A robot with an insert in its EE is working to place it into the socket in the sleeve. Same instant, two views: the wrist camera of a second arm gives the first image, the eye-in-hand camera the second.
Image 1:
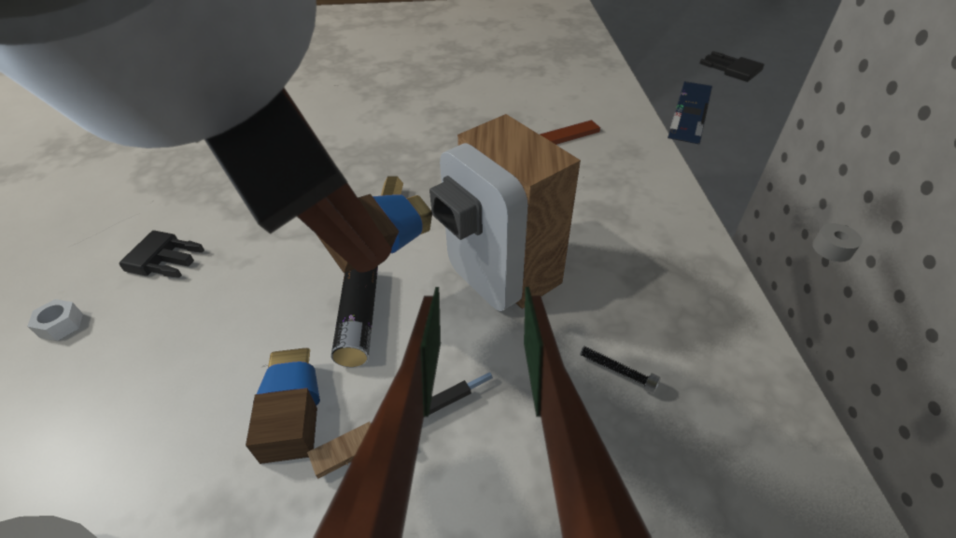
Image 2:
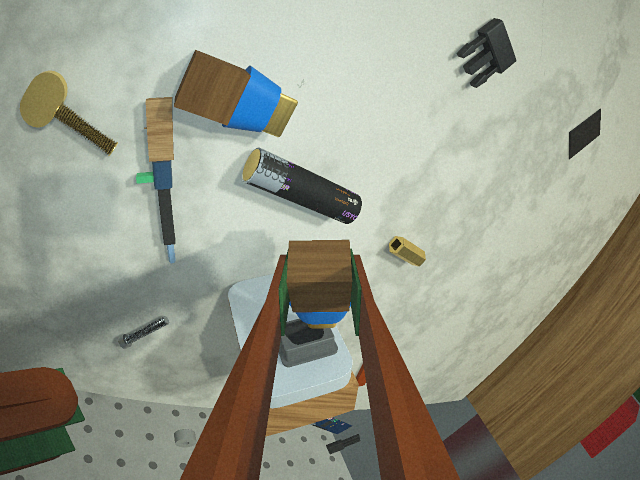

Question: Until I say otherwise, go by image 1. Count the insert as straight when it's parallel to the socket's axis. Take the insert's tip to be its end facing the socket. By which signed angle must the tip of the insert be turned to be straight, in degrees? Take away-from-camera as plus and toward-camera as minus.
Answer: -14°
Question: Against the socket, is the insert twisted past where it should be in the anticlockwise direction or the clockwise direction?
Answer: clockwise
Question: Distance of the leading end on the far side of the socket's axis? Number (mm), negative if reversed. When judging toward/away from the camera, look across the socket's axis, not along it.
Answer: 6
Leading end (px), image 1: (422,210)
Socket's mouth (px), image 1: (444,214)
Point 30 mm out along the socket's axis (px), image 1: (392,240)
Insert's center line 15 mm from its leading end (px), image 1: (397,219)
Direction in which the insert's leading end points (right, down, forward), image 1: [0.69, -0.34, 0.63]
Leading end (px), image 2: (321,317)
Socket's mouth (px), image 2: (304,330)
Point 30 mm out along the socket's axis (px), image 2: (302,288)
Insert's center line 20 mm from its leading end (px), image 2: (321,298)
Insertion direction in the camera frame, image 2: [0.00, 0.79, 0.61]
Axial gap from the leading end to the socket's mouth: 7 mm
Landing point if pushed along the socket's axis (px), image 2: (321,327)
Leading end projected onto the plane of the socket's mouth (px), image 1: (434,204)
